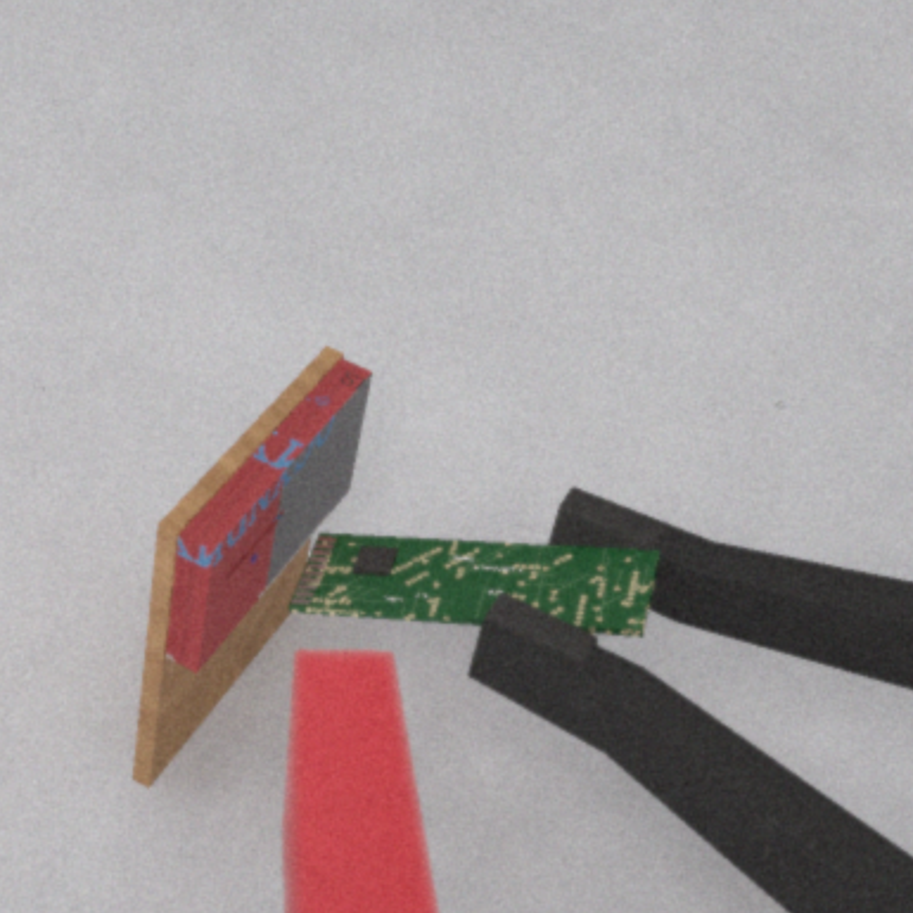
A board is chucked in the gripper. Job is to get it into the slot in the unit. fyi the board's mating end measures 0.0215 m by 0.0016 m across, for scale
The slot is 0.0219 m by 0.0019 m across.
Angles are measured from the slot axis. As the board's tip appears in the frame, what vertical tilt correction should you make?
Tip tilted up

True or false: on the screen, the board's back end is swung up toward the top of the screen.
True

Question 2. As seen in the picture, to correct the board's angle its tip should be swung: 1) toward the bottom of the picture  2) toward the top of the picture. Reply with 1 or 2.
2
